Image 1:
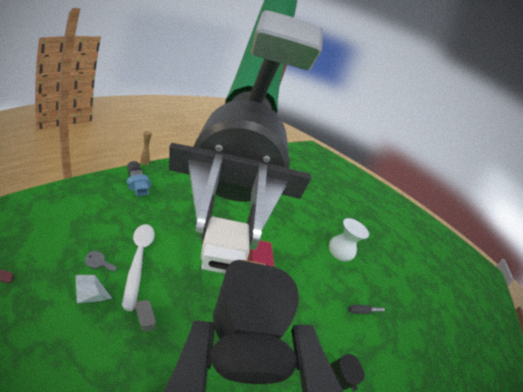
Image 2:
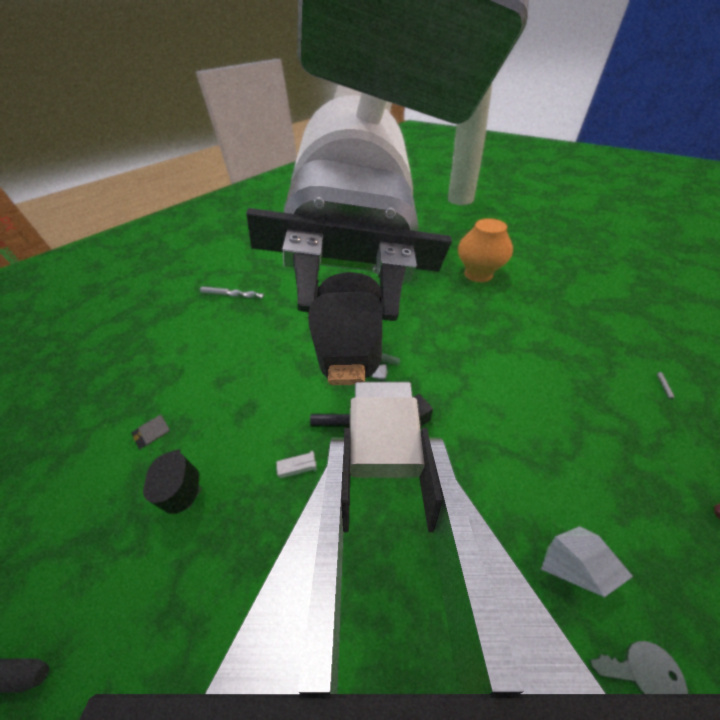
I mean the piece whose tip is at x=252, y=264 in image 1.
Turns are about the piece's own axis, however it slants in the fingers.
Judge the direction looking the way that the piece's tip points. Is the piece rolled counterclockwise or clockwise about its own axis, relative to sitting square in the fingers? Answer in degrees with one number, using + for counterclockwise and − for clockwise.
-11.0
